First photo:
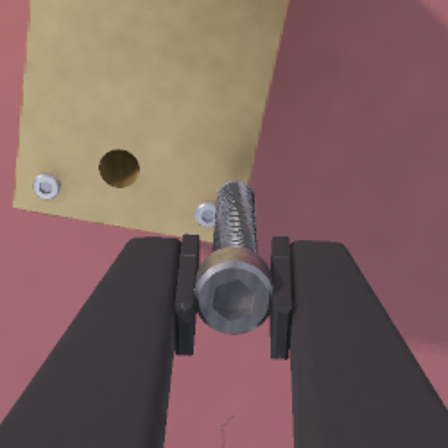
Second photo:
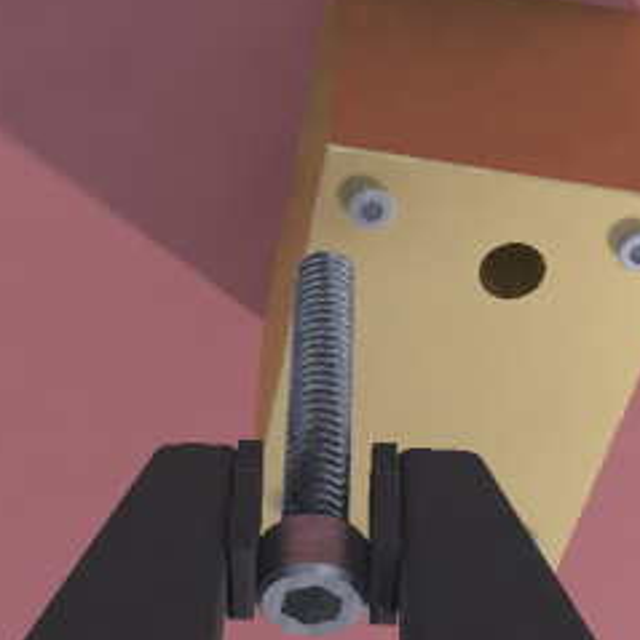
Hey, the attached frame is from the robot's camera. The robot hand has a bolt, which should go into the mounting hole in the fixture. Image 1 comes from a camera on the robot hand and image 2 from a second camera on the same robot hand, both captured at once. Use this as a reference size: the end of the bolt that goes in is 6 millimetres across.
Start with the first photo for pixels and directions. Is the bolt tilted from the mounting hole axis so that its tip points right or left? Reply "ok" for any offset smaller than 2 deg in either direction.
ok
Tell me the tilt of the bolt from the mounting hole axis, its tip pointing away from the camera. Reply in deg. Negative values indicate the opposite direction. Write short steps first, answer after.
If it were straight, the bolt would be seen about 23° from end-on
It's seen about 16° from end-on
Its rear end leans 23 - 16 = 7° toward the camera, so its tip points away from the camera
So: 7
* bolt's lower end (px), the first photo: [235, 198]
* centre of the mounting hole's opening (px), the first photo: [119, 168]
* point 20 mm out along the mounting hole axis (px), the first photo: [103, 219]
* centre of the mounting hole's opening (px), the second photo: [512, 271]
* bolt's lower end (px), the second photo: [325, 272]
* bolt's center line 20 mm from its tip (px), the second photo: [319, 411]
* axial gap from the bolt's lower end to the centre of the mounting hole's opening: 4.9 mm
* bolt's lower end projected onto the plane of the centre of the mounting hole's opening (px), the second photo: [326, 246]
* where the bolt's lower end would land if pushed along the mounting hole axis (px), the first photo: [236, 186]
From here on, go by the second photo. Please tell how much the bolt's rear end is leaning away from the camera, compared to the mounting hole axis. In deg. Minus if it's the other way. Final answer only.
7
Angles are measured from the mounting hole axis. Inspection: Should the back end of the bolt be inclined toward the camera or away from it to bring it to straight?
The back end should be inclined 7° toward the camera.
